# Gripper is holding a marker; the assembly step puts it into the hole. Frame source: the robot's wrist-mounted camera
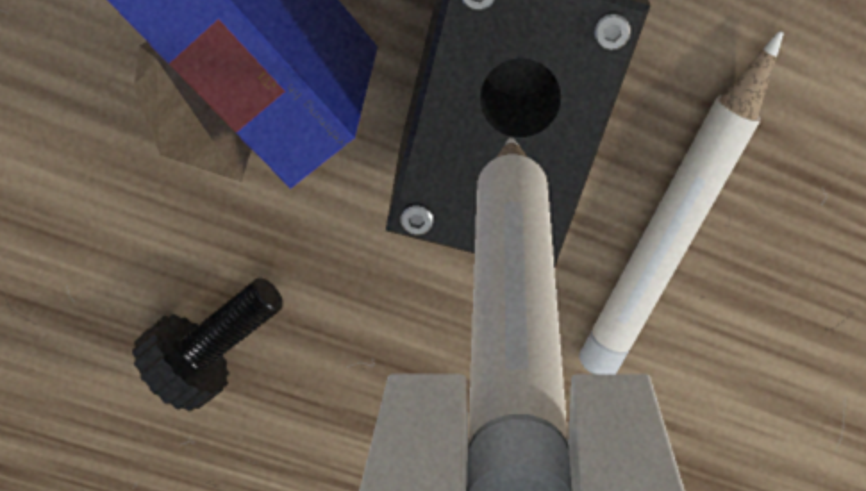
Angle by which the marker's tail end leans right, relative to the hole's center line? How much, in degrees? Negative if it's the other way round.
0
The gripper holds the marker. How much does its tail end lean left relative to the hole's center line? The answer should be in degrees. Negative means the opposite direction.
0
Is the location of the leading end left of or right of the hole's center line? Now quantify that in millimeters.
2 mm left
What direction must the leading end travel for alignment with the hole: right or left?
Right
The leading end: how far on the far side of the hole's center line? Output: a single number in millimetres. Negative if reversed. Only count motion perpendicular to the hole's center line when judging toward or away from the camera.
-1
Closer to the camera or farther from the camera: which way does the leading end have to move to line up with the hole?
Farther
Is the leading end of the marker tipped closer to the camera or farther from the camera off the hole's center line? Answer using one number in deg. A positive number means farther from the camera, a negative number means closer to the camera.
1
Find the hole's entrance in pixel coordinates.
(520, 98)
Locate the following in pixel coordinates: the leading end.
(511, 141)
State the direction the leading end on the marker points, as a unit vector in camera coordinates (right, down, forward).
[0.00, -0.62, 0.79]
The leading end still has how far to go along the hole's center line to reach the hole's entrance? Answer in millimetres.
21 mm
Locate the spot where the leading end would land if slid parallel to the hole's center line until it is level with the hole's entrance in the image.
(510, 93)
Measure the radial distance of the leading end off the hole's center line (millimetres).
2
